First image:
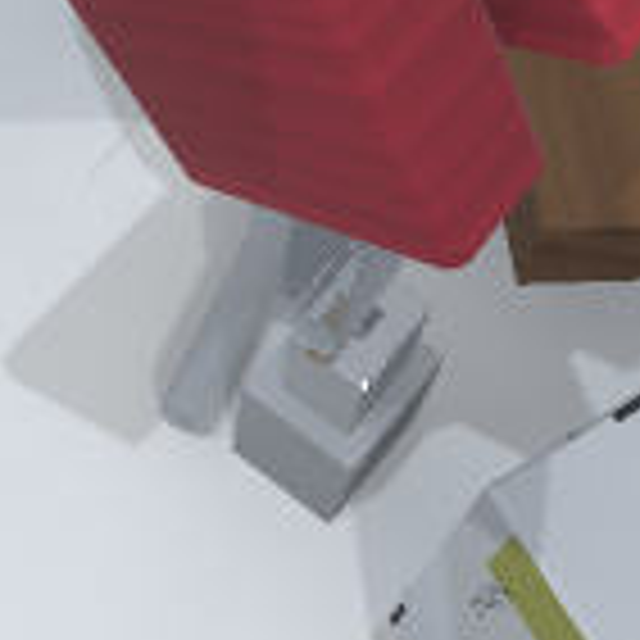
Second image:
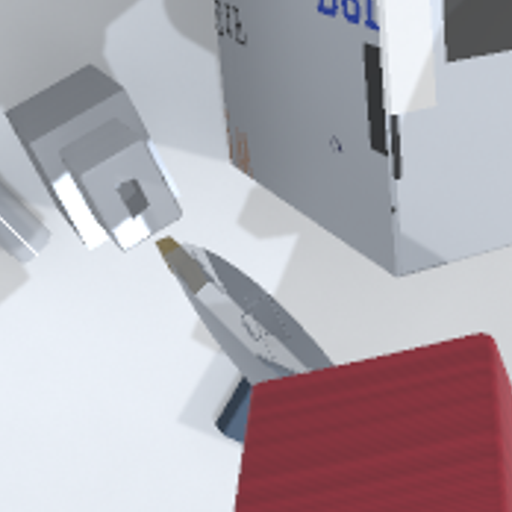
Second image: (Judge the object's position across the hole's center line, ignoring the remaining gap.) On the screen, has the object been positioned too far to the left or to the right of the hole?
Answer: It has been positioned too far to the right.
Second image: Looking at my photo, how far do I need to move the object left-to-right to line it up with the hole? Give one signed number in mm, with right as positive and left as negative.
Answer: -2.9 mm
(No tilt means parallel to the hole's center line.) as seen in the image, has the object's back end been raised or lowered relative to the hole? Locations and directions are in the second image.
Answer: it's been lowered.
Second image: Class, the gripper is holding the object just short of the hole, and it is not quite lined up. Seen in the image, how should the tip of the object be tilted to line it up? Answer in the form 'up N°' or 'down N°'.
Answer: down 5°
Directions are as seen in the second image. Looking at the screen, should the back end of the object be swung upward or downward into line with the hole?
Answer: upward
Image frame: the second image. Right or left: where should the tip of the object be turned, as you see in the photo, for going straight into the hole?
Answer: right
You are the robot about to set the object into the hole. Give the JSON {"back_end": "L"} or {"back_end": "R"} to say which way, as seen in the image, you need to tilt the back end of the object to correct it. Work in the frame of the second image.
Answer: {"back_end": "L"}
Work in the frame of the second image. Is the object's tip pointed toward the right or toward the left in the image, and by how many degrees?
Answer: Toward the left, 4°
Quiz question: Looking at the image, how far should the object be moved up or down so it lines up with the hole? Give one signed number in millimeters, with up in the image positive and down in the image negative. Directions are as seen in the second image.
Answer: +6.2 mm
